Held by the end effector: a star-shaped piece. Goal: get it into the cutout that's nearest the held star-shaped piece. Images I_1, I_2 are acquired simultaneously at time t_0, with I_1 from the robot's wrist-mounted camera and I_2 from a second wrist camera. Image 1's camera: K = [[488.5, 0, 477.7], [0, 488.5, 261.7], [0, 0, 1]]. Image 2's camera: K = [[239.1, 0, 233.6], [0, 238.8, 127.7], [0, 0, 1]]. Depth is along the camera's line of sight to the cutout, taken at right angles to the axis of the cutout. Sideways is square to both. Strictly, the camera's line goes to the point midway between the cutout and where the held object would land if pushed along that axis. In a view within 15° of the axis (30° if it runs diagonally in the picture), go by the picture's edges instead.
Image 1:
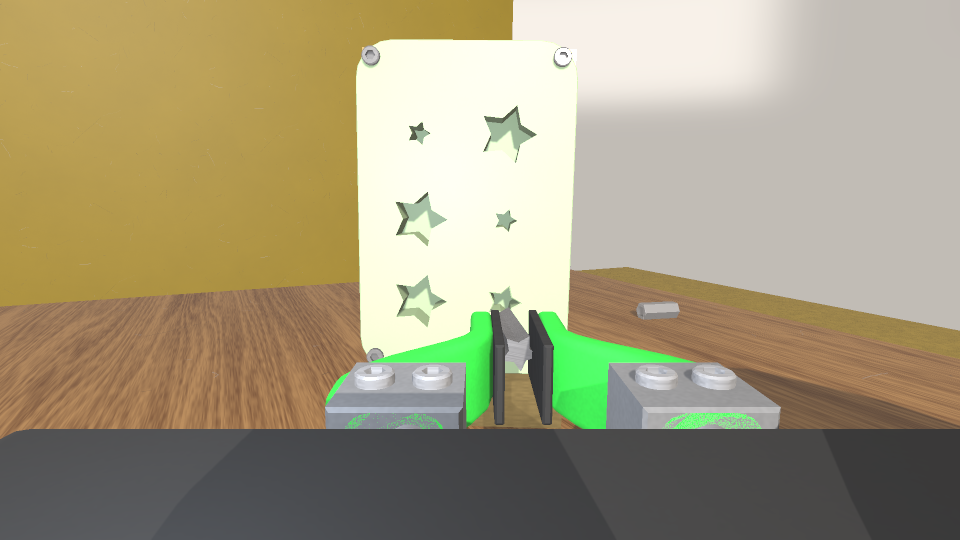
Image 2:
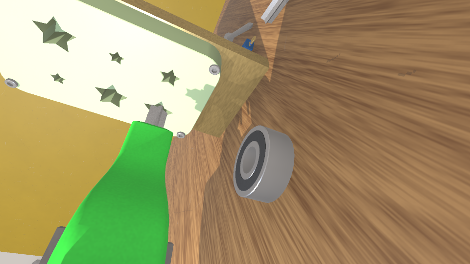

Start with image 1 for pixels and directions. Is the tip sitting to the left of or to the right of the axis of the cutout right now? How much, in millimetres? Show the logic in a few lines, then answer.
Tip at [500, 320], cutout at [503, 303]
Gap along the axis ≈ 26.1 mm
Pushed straight in, it lands at [499, 301]
Its miss has a component of 4.0 px to the left
Scale that way ≈ 2.81 px/mm
Offset = 4.0 / 2.81 = 1.4 mm
So: Left, 1.4 mm

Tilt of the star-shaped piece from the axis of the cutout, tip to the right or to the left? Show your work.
Tip at [500, 320]
30 mm back along its center line: [518, 351]
If it were straight, that would be at [502, 352]
The difference has a component of 16.2 px to the right
At about 4.14 px/mm, that's 16.2 / 4.14 = 3.9 mm
Its back end leans asin(3.9 / 30) = 7° that way, so its tip points to the left
So: Left

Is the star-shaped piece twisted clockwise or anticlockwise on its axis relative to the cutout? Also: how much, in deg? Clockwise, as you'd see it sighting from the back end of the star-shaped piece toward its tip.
Clockwise, 12°
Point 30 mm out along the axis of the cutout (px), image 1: [505, 325]
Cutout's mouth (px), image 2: [169, 78]
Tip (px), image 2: [158, 110]
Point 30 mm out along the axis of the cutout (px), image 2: [158, 114]
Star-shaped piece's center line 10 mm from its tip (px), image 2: [153, 123]
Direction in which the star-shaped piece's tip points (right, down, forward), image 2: [-0.04, -0.66, 0.75]
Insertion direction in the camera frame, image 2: [0.02, -0.75, 0.66]
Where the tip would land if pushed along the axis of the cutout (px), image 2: [168, 79]
